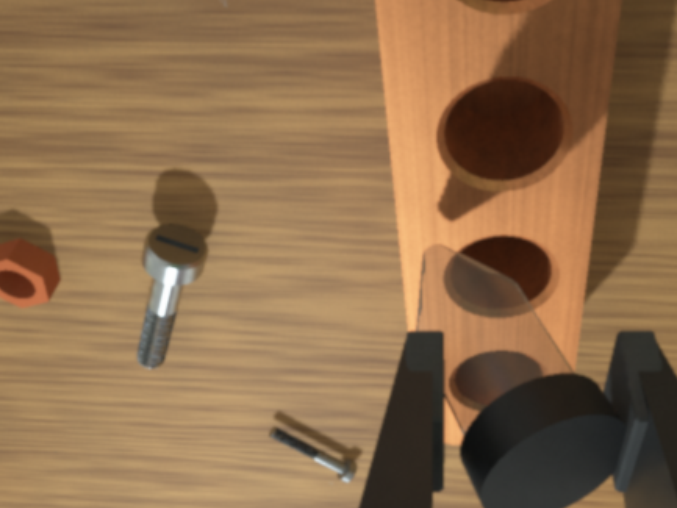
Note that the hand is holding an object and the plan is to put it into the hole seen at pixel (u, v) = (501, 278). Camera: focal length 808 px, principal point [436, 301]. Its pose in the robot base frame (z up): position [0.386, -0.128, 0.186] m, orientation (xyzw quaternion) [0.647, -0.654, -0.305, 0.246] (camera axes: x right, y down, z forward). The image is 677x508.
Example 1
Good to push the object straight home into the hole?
Not yet. Swing the object's tail end 20° left, pivoting on its leading end. Shift the object 13.1 mm right and 12.2 mm away from the camera. Then push it straight in.
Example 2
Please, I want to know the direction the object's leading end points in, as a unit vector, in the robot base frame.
[-0.02, 0.41, -0.91]
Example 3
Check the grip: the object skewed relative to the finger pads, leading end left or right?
left
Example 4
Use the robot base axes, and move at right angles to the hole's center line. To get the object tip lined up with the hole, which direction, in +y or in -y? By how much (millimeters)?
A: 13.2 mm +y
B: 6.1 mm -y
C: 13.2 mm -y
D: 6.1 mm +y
C
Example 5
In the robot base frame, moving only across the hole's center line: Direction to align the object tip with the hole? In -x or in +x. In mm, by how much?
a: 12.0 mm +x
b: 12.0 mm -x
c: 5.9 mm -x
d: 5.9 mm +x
b
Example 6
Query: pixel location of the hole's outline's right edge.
[552, 276]
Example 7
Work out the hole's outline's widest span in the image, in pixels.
103
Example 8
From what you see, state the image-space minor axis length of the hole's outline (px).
73
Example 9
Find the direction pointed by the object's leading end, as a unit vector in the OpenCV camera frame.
[-0.35, -0.65, 0.68]
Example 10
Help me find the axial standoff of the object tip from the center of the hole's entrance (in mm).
5.1
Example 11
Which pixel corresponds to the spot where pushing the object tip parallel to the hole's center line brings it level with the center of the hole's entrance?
[434, 236]
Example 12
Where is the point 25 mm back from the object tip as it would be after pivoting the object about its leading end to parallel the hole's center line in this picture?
[434, 353]
